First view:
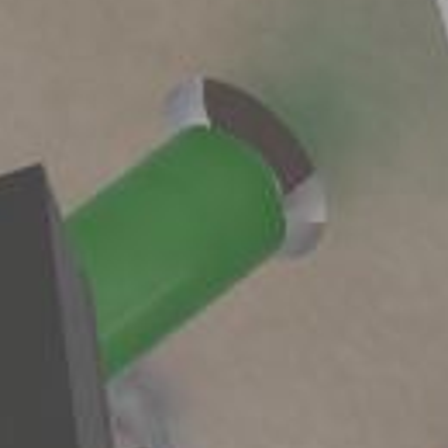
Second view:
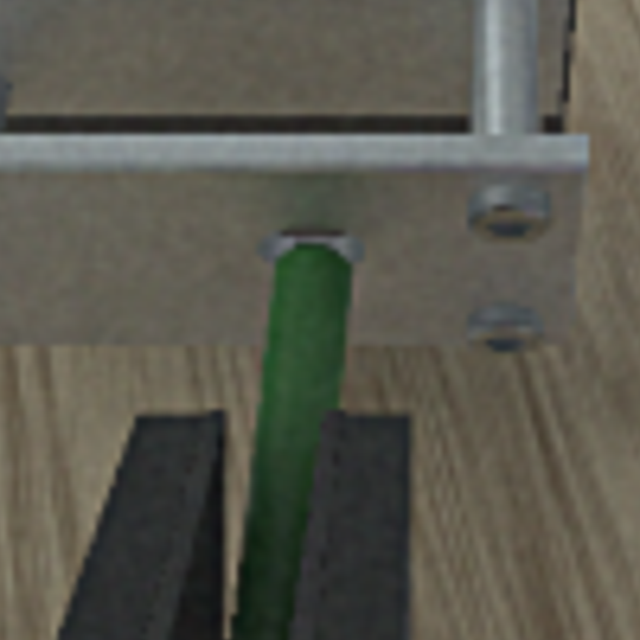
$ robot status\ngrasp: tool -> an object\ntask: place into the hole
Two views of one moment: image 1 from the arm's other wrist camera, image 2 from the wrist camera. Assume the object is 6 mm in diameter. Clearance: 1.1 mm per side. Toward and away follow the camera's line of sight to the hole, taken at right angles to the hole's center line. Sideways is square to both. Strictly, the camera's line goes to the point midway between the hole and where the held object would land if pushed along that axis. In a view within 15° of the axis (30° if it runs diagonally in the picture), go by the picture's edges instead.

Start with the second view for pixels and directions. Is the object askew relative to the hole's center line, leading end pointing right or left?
Right

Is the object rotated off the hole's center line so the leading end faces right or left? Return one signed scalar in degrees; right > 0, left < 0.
3

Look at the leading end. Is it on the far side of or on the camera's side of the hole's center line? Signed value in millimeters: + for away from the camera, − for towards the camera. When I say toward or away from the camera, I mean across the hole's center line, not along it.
-0.2

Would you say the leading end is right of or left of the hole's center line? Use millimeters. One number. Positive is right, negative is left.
0.3

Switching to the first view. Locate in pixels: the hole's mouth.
x=241, y=169

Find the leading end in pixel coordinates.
x=242, y=181

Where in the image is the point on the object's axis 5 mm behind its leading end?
x=158, y=245

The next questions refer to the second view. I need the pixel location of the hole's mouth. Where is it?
x=311, y=250

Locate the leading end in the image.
x=315, y=253

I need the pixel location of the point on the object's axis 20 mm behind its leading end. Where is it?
x=285, y=535

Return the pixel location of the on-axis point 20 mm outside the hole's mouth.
x=297, y=532

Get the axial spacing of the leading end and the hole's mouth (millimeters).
0.3 mm

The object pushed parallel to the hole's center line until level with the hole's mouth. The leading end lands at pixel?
x=315, y=249

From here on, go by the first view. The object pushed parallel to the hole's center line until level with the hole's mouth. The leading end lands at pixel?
x=247, y=177

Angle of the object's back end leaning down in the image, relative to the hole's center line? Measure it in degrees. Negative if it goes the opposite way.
-3

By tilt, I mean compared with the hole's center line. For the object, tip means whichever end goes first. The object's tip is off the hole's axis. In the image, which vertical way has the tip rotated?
Down
